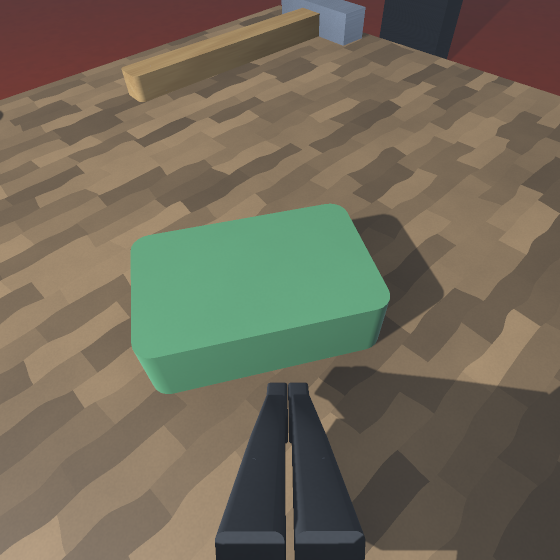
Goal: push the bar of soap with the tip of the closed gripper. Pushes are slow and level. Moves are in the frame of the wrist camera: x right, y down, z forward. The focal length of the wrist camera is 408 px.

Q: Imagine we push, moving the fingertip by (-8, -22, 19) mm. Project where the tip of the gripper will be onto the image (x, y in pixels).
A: (266, 319)

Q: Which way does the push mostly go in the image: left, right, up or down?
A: up

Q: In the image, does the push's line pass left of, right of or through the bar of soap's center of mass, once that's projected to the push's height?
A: Through it

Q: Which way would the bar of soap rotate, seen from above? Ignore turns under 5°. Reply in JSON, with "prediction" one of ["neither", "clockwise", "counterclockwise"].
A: {"prediction": "neither"}

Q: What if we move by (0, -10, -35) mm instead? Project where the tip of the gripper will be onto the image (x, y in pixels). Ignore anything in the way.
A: (290, 393)

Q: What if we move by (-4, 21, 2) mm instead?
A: (276, 456)

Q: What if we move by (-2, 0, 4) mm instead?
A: (282, 391)
